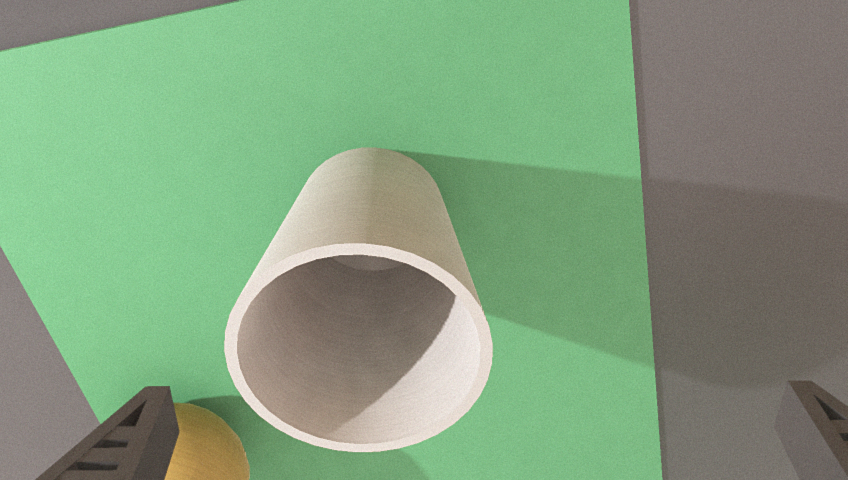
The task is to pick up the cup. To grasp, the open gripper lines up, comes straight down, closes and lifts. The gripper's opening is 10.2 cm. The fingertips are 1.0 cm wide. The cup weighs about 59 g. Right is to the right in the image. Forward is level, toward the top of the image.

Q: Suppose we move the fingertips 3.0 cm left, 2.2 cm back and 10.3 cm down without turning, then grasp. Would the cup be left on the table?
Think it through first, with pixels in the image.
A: Open fingertips: (171, 216) and (524, 214)
Their height above the table: 6.0 cm
Way in: clear.
The fingers overlap it by 2.3 cm from their tips.
They meet a corner or a slope.
That's too steep for friction to hold.
Answer: Yes

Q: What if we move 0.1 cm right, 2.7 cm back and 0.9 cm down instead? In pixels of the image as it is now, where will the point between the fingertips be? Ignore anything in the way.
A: (474, 477)

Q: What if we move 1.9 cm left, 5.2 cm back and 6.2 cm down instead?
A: (385, 390)
